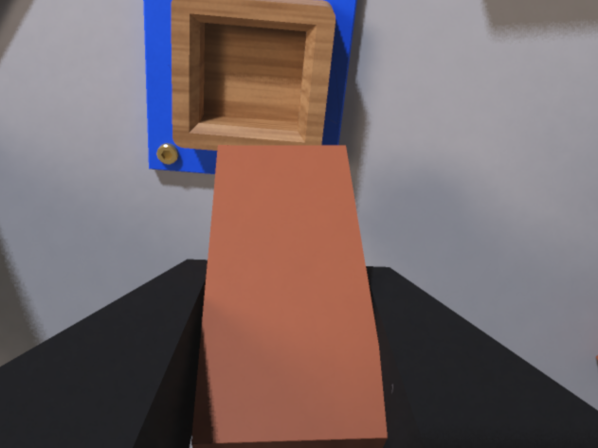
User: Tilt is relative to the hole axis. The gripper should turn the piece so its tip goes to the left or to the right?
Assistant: So the tip goes to the right.

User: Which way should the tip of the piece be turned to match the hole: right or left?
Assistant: Right

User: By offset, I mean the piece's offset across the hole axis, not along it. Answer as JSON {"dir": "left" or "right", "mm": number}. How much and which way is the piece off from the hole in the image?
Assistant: {"dir": "right", "mm": 10.5}

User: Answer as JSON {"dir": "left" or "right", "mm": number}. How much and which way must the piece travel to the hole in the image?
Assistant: {"dir": "left", "mm": 10.5}

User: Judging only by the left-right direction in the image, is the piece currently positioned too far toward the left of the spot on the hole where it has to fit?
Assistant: No

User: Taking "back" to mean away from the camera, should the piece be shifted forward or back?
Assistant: forward

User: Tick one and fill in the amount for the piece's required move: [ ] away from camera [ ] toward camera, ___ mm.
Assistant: Toward camera, 12.5 mm

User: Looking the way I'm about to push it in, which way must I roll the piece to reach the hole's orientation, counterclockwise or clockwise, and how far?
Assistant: Clockwise, 3°.

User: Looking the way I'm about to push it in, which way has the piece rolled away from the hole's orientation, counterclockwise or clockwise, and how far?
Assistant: Counterclockwise, 3°.

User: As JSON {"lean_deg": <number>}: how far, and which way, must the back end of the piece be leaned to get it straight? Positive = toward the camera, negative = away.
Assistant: {"lean_deg": 20}
